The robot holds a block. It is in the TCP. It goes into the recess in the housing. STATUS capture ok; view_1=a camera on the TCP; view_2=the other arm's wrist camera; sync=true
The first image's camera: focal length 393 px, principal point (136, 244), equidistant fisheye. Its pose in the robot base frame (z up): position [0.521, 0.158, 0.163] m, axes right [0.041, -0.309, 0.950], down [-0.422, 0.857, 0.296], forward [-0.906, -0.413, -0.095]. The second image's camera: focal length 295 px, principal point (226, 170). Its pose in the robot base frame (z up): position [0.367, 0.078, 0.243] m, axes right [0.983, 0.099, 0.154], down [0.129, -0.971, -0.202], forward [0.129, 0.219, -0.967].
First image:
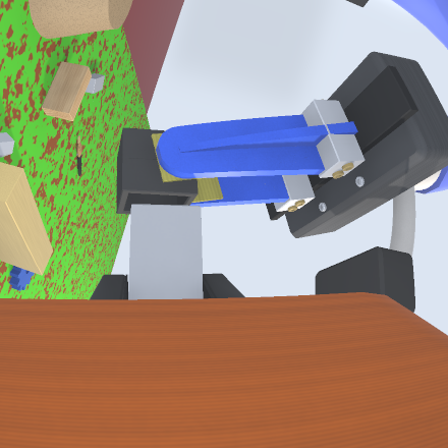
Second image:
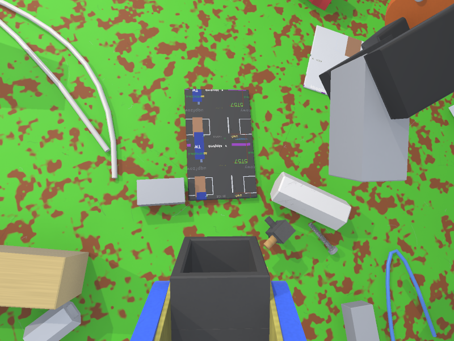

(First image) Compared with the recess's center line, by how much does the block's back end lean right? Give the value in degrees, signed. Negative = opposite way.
-2

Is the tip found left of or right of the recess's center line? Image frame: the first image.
Right
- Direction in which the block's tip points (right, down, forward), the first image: [0.02, -0.96, 0.28]
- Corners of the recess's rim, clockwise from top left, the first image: (128, 193), (189, 197), (177, 214), (123, 211)
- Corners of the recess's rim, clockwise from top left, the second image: (191, 239), (248, 238), (257, 270), (182, 271)

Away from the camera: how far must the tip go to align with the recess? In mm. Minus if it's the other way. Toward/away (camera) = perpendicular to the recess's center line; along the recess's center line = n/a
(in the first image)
+46.7

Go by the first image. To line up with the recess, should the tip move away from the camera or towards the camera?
Away

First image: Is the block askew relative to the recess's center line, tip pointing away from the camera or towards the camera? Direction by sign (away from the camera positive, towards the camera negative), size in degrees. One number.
0
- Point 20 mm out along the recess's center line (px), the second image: (219, 188)
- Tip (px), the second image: (364, 177)

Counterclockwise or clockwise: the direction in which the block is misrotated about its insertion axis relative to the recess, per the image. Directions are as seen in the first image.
counterclockwise

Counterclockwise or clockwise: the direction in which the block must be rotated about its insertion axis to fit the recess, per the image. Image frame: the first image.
clockwise
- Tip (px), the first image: (164, 213)
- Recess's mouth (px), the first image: (155, 204)
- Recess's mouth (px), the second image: (220, 252)
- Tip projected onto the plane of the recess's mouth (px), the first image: (162, 147)
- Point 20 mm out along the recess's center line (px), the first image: (155, 250)
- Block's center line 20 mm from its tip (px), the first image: (164, 282)
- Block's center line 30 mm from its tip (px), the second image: (367, 82)
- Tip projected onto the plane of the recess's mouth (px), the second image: (360, 243)
